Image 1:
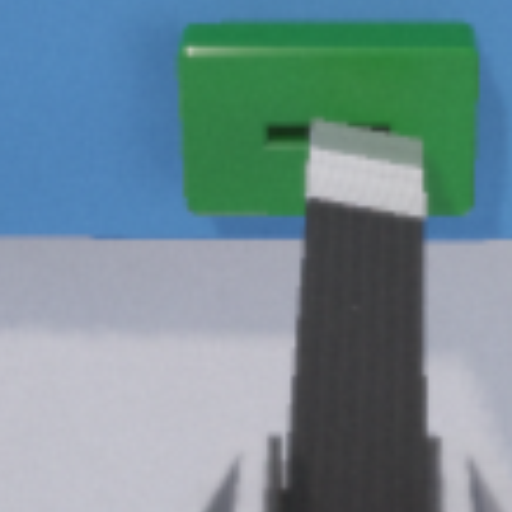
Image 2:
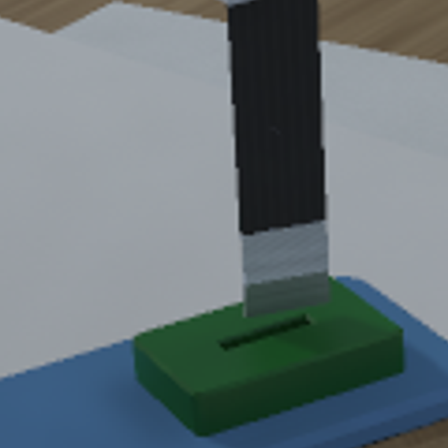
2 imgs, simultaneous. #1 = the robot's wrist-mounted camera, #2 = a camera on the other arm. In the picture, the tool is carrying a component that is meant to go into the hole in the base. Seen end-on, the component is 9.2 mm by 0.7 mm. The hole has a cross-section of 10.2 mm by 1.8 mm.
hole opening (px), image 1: (328, 136)
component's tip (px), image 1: (367, 133)
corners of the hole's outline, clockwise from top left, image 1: (266, 127), (390, 127), (389, 146), (266, 146)
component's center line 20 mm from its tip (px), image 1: (362, 295)
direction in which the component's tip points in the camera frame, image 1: [0.10, -0.53, 0.85]
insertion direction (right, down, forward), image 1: [0.09, -0.44, 0.89]
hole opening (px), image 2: (266, 331)
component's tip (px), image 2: (287, 308)
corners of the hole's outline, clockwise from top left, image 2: (218, 342), (304, 315), (313, 321), (226, 348)
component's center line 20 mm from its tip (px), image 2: (279, 141)
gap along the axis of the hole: 1 mm
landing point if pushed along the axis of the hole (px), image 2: (288, 319)
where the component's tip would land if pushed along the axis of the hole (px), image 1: (367, 125)

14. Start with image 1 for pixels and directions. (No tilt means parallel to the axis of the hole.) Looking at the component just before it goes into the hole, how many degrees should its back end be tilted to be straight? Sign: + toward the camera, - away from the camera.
+6°

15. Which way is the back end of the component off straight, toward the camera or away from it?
Away from the camera, by 6°.

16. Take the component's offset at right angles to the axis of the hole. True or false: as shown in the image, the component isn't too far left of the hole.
True

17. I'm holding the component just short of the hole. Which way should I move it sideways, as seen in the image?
Left.

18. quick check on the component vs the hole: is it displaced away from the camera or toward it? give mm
toward the camera, 1 mm

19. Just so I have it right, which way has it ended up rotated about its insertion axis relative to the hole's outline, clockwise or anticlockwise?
Clockwise

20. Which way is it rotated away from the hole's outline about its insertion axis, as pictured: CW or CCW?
CW

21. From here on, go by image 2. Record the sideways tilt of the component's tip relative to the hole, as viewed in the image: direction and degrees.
Left, 2°

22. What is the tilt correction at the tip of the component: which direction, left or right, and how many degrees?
Right, 2°
